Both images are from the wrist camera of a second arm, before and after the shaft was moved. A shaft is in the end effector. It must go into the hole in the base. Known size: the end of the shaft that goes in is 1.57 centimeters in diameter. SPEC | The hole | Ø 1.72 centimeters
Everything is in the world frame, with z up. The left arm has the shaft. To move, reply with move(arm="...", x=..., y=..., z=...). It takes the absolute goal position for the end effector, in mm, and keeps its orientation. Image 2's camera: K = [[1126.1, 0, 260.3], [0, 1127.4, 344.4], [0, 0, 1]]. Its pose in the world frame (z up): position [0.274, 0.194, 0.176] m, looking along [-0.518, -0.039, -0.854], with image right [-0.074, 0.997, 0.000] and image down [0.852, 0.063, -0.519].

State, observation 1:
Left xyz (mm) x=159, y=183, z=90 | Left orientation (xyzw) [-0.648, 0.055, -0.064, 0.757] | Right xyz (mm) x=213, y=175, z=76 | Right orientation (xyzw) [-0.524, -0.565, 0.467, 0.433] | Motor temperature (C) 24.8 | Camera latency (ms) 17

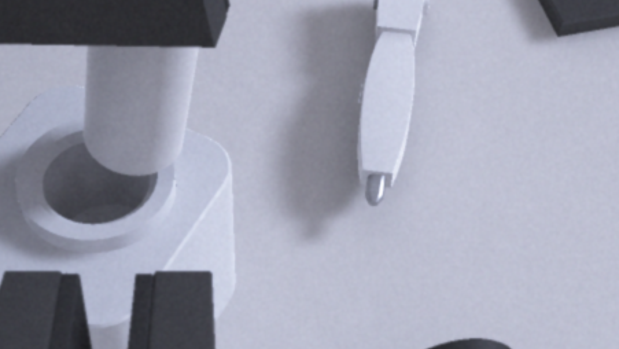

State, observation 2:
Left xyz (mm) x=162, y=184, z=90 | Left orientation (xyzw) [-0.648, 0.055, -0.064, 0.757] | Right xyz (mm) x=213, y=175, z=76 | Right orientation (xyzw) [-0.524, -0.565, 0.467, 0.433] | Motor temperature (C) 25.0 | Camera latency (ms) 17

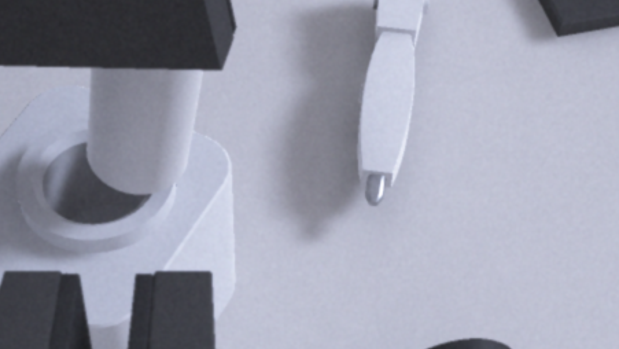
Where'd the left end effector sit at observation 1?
x=159, y=183, z=90
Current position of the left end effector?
x=162, y=184, z=90
